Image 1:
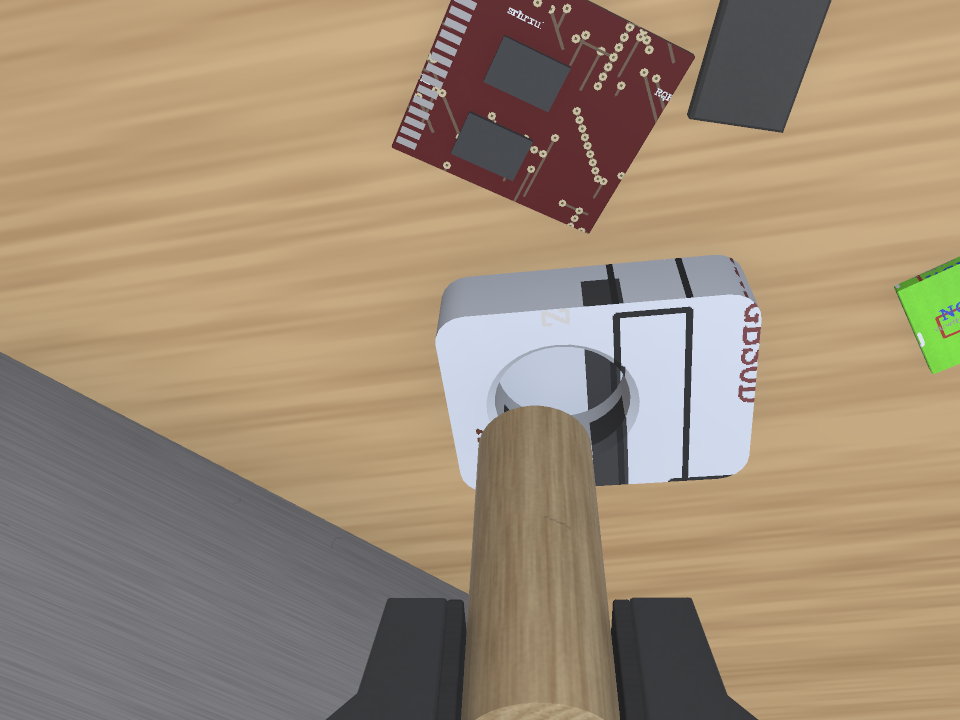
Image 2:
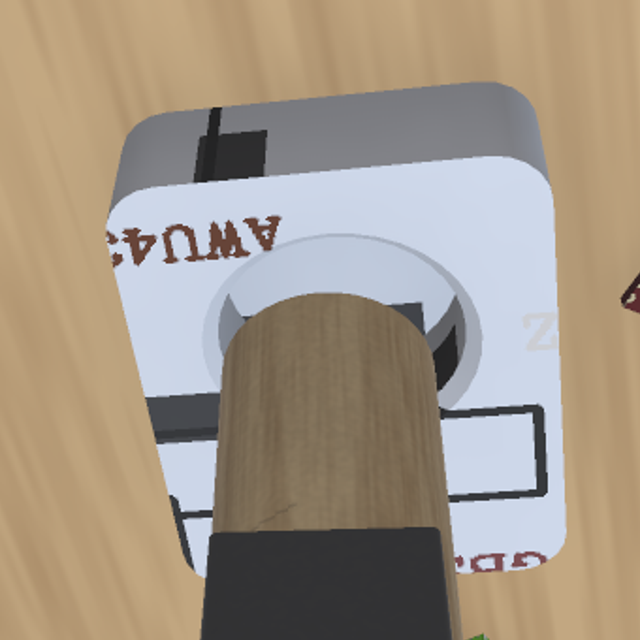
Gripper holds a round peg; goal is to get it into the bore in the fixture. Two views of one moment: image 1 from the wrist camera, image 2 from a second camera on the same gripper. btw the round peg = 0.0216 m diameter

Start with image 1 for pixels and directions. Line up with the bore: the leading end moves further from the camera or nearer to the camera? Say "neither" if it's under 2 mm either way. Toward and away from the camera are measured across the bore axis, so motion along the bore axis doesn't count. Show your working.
Image 1: leading end at (534, 449), bore at (562, 406)
Image 2: leading end at (327, 375), bore at (341, 346)
Let g be the gap along the axis, d the offset away from image 1's camera, and s the offset to the right in image 1
s ≈ -5.8 mm
In image 1 it looks 7.9 mm out along the axis: 0.64 g + 0.77 d + 0.02 s = 7.9
In image 2 it looks -1.4 mm across the axis (right is positive): -1.0 d + 0.06 s = -1.4
Solving: g = 11.3 mm, d = 1.1 mm
Final answer: neither

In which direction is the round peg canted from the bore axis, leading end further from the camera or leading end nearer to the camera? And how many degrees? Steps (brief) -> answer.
Leading end at (534, 449)
50 mm back along its center line: (539, 685)
If it were straight, that would be at (539, 689)
The difference has a component of 4.0 px nearer to the camera
At about 4.01 px/mm, that's 4.0 / 4.01 = 1.0 mm
Its back end leans asin(1.0 / 50) = 1° that way, so its leading end points further from the camera
Final answer: further, 1 degree

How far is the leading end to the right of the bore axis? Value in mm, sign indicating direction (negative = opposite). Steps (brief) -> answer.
Leading end at (534, 449), bore at (562, 406)
Gap along the axis ≈ 11.3 mm
Pushed straight in, it lands at (533, 411)
Its miss has a component of 28.9 px to the left
Scale that way ≈ 4.97 px/mm
Offset = 28.9 / 4.97 = 5.8 mm
Final answer: -5.8
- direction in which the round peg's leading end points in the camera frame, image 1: [0.04, -0.58, 0.82]
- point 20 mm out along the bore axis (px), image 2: (341, 477)
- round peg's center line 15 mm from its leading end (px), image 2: (330, 482)
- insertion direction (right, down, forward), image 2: [0.06, -0.58, 0.81]
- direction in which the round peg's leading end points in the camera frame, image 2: [0.04, -0.58, 0.82]
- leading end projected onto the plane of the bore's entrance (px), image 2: (328, 305)
